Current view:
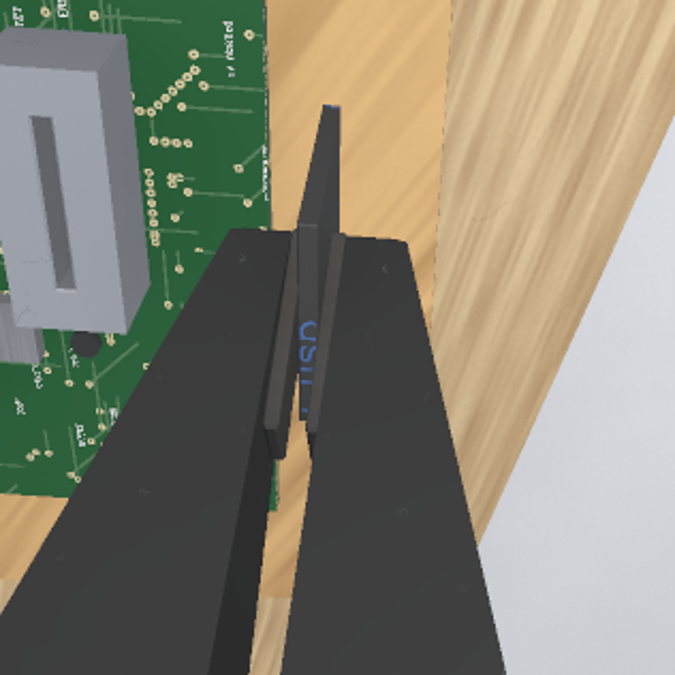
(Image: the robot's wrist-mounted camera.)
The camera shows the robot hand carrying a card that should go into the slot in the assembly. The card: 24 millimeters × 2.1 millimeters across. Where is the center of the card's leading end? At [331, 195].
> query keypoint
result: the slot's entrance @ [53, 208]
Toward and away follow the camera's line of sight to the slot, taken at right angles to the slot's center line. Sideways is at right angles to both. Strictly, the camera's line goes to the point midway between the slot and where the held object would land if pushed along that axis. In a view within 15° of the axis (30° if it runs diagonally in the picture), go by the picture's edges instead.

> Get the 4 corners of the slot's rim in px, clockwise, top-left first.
[30, 117], [50, 119], [74, 290], [56, 289]
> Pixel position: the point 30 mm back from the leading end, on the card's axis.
[309, 319]
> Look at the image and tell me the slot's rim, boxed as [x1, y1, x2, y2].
[30, 117, 74, 290]
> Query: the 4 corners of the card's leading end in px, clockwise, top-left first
[323, 104], [340, 105], [338, 279], [322, 278]
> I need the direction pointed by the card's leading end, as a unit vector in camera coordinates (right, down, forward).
[0.00, -0.57, 0.82]
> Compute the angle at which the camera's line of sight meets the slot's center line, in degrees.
33°
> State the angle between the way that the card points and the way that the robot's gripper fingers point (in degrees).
28°
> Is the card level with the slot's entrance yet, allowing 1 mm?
Yes
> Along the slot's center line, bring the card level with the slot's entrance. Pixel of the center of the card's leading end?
[331, 194]
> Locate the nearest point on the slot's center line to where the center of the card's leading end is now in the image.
[52, 209]
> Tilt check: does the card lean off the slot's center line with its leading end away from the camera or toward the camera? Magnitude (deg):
Away, 1°
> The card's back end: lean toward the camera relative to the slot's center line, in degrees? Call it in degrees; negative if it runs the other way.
1
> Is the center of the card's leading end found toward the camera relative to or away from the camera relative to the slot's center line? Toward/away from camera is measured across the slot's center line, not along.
Toward
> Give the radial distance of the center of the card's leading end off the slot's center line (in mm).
36 mm
